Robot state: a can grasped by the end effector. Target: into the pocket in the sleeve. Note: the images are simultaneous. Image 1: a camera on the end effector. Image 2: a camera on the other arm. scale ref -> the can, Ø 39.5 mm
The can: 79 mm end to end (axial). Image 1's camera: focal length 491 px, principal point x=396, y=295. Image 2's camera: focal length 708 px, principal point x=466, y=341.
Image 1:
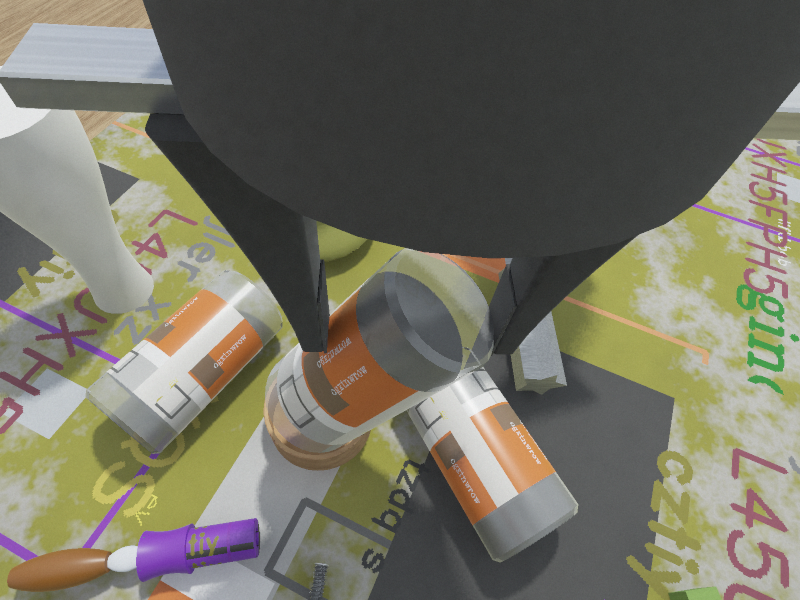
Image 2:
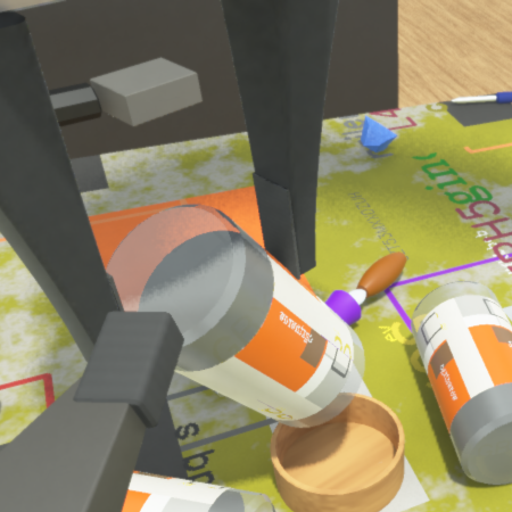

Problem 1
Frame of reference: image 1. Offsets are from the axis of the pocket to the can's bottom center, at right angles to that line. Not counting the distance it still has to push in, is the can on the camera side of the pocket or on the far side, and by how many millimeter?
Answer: On the camera side, 9 mm.
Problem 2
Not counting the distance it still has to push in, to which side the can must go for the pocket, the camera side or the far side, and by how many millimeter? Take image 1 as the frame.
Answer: To the far side, 9 mm.
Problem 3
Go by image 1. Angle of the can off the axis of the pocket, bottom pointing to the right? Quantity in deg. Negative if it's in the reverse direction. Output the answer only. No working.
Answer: -31.8
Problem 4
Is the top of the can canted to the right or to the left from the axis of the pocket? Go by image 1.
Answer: Right
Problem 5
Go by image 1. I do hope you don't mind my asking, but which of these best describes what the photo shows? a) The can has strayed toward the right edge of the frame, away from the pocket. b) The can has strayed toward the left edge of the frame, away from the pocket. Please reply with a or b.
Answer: b
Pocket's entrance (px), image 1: x=318, y=404
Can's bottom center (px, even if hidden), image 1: x=312, y=401
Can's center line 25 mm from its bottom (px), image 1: x=346, y=376
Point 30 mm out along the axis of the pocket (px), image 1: x=313, y=375
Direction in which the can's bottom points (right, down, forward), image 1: [-0.59, 0.49, 0.65]
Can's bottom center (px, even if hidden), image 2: x=312, y=371
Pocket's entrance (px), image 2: x=338, y=439
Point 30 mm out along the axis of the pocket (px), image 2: x=332, y=380
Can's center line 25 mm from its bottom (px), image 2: x=276, y=347
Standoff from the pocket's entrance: 28 mm
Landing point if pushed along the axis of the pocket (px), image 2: x=319, y=426
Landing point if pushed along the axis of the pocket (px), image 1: x=317, y=425
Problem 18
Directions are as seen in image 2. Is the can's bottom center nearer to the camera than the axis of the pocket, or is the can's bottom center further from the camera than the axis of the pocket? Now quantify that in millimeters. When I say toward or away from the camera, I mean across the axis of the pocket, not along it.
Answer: 7 mm further
